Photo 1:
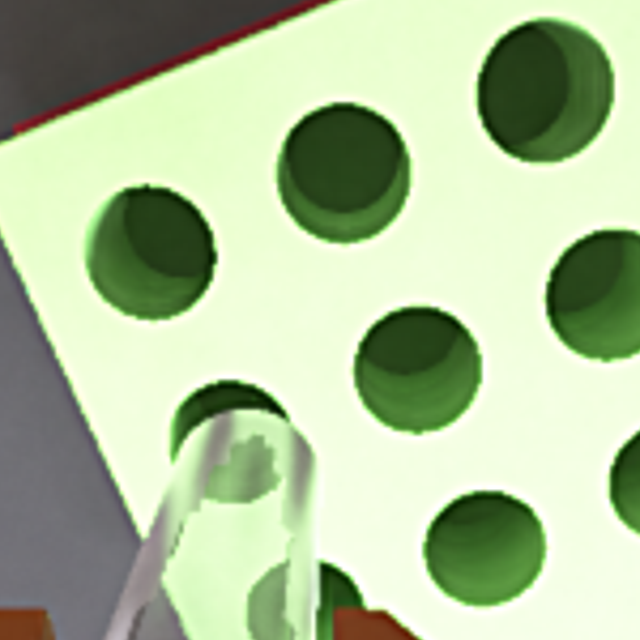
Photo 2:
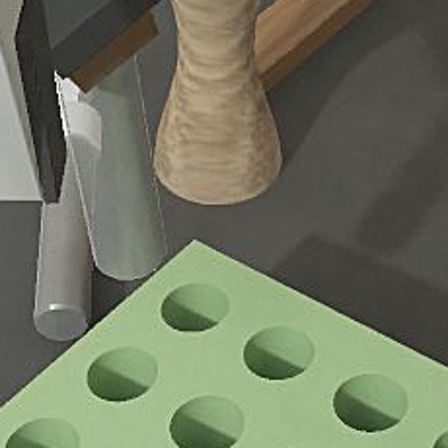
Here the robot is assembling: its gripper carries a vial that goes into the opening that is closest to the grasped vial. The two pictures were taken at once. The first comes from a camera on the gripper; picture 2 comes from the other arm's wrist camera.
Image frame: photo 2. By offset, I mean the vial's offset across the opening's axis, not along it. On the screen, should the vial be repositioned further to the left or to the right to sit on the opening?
It should be repositioned further to the left.

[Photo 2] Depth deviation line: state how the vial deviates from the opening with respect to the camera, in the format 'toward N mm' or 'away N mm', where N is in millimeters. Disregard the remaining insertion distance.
toward 3 mm
